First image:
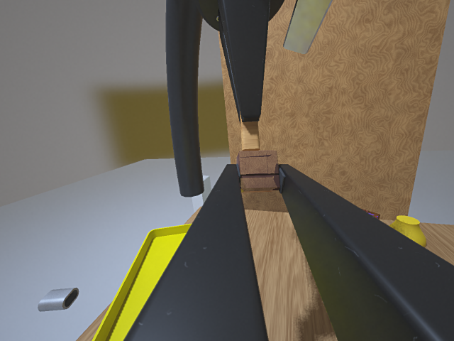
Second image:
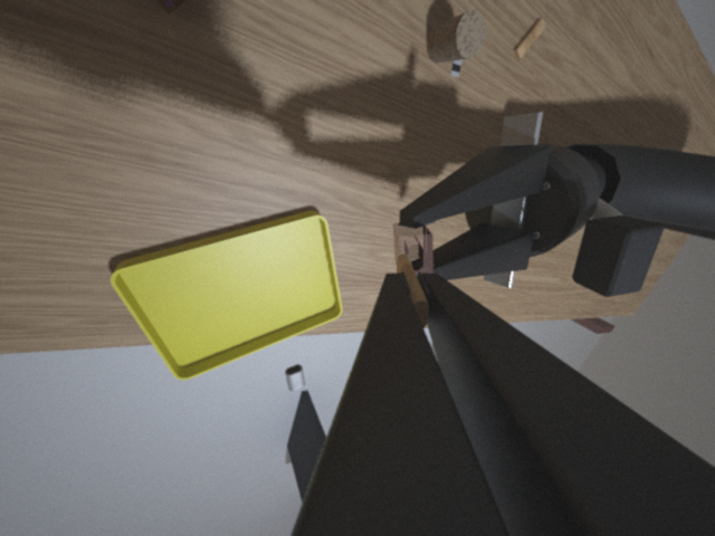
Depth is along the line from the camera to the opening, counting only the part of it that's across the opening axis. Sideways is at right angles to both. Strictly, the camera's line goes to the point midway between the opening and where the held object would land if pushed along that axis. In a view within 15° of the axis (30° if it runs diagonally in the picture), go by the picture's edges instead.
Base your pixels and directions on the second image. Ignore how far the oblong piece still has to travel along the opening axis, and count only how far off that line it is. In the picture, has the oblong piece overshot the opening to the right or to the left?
It has overshot to the left.

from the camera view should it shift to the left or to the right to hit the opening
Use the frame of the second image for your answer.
to the right

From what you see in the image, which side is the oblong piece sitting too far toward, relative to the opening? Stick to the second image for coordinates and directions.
The left

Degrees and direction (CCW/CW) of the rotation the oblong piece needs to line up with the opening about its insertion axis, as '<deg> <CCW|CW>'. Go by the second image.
6 CCW
